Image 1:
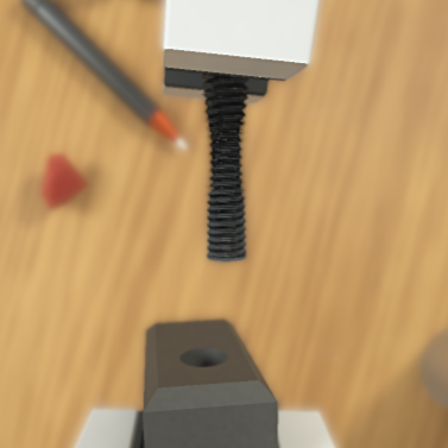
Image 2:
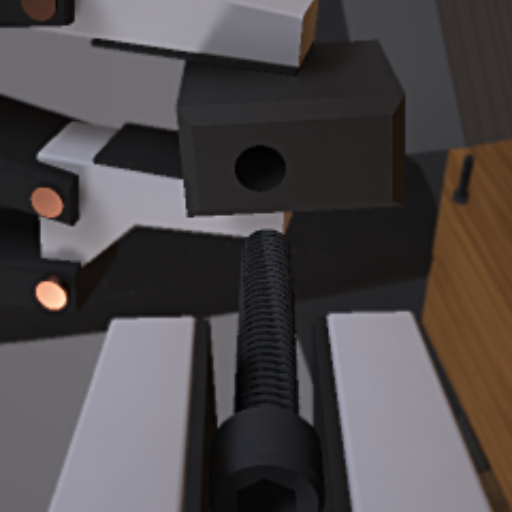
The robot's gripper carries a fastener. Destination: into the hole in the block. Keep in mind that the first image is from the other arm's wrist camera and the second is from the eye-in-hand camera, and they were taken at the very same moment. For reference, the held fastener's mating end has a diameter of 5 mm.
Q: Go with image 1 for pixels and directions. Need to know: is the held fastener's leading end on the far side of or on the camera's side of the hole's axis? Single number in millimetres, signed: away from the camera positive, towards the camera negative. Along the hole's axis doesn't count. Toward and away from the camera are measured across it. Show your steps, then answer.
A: Image 1: leading end at (226, 258), hole at (203, 357)
Image 2: leading end at (266, 249), hole at (260, 168)
Let g be the gap along the axis, d the offset away from image 1's camera, and s the offset to the right in image 1
s ≈ 2.9 mm
In image 1 it looks 11.1 mm out along the axis: 0.92 g + 0.39 d - 0.01 s = 11.1
In image 2 it looks 0.3 mm across the axis (right is positive): 0.99 d - 0.12 s = 0.3
Solving: g = 11.8 mm, d = 0.7 mm
=> 0.7
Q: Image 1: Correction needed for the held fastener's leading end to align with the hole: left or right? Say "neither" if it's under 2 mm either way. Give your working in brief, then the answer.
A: Leading end at (226, 258), hole at (203, 357)
Gap along the axis ≈ 11.8 mm
Pushed straight in, it lands at (228, 354)
Its miss has a component of 24.4 px right
Scale that way ≈ 8.35 px/mm
Offset = 24.4 / 8.35 = 2.9 mm
=> left
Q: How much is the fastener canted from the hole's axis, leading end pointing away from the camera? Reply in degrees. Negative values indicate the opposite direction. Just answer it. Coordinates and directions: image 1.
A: 2
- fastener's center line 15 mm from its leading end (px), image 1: (225, 119)
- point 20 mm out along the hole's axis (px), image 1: (198, 186)
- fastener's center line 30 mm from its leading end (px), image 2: (266, 501)
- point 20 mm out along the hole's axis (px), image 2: (265, 270)
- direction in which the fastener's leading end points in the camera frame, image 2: [0.04, -0.38, 0.92]
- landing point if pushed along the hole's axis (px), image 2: (263, 192)
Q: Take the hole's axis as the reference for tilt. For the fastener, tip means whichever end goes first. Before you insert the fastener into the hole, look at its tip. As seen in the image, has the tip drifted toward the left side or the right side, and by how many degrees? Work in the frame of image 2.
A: The right side, 2 degrees
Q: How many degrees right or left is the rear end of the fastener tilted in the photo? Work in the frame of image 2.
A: 2° left.
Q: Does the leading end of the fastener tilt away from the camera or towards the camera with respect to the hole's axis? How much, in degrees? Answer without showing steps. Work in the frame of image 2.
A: 0°
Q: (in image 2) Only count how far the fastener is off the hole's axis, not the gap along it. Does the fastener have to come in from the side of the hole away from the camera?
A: Yes
